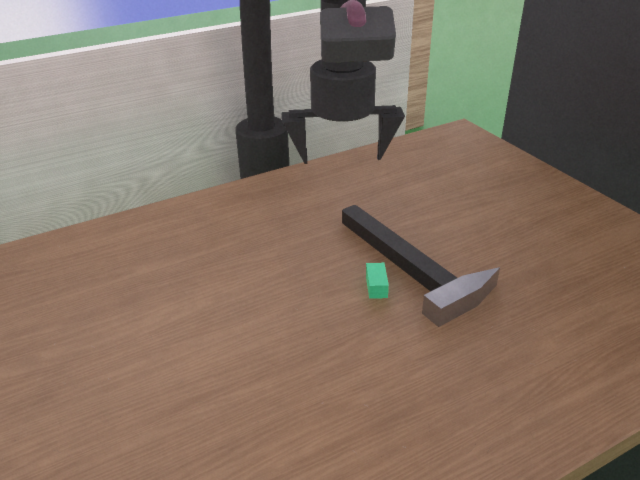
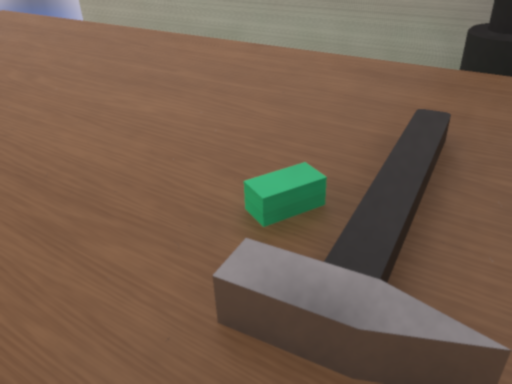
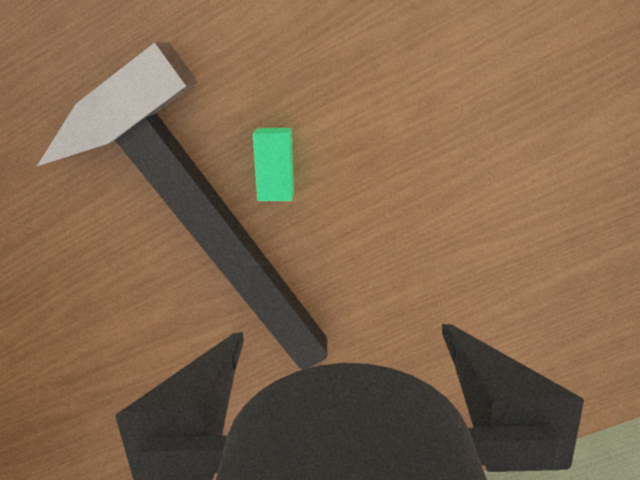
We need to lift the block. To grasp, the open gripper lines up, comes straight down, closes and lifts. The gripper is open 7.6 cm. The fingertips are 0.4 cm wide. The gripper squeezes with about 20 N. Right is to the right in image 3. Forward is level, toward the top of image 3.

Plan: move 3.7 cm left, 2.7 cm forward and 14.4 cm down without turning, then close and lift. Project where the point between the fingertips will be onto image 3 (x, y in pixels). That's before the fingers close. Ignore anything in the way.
(278, 169)

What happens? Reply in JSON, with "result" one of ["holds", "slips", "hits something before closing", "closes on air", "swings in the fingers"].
{"result": "holds"}

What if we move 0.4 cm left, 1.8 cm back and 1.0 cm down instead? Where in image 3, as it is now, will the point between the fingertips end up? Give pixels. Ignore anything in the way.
(331, 354)

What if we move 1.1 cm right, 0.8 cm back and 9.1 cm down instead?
(357, 254)
